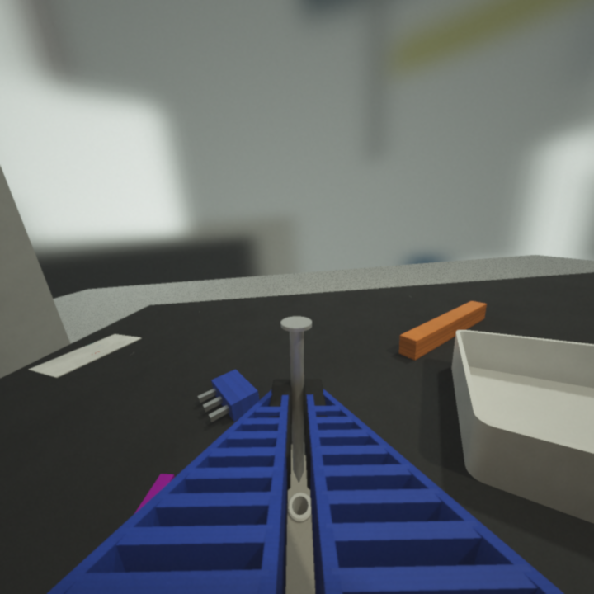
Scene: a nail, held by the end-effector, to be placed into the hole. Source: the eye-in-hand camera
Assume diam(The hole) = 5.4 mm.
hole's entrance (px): (300, 505)
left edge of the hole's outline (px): (292, 506)
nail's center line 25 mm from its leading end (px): (297, 420)
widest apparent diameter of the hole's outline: 19 px
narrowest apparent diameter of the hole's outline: 16 px
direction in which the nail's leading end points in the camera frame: [0.01, 0.96, 0.28]
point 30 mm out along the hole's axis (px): (292, 433)
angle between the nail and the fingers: 90°
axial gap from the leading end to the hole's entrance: 7.4 mm
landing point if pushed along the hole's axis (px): (300, 497)
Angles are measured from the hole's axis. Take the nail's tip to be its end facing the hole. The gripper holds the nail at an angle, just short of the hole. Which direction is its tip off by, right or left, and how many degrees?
Left, 4 degrees
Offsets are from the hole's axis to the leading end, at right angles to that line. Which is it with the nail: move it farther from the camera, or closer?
Move it closer to the camera, 2.2 mm.
